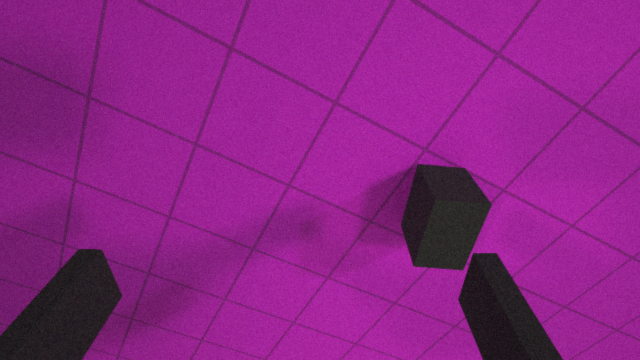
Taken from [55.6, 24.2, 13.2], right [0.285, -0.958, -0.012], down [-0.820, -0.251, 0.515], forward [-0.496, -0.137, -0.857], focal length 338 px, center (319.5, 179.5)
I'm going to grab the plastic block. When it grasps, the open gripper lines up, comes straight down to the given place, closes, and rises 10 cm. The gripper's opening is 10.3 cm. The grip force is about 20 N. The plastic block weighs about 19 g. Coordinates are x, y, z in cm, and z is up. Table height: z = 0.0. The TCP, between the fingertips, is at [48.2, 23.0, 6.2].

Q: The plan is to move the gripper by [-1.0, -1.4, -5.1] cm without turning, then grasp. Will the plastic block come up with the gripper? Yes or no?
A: No

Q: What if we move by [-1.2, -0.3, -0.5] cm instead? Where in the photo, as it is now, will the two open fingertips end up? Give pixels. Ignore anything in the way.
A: [131, 290] and [448, 293]
